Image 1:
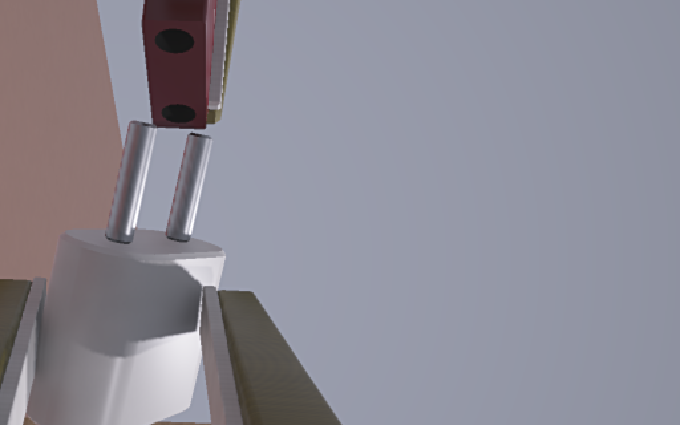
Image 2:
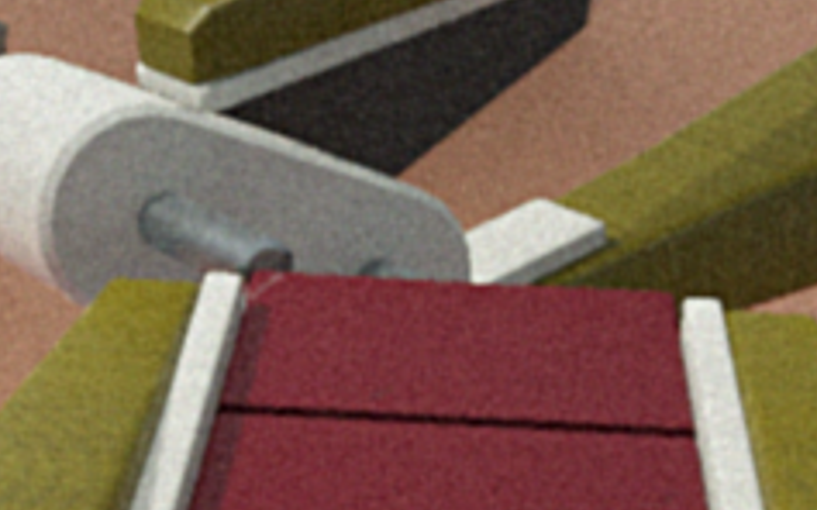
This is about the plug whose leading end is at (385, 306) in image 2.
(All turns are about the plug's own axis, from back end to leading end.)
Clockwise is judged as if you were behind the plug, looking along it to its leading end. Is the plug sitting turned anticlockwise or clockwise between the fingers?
Anticlockwise
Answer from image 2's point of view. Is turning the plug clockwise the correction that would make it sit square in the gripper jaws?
No
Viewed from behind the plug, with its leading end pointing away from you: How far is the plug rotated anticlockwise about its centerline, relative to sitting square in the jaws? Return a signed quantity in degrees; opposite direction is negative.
32
